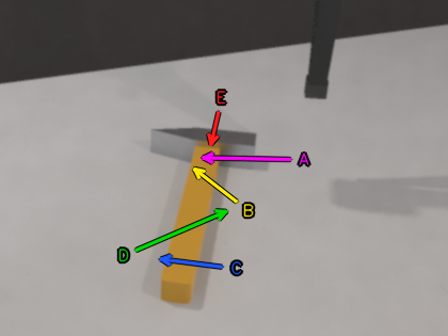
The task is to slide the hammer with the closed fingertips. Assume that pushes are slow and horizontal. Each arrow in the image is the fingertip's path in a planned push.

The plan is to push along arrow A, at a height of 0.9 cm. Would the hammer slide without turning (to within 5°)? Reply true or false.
true
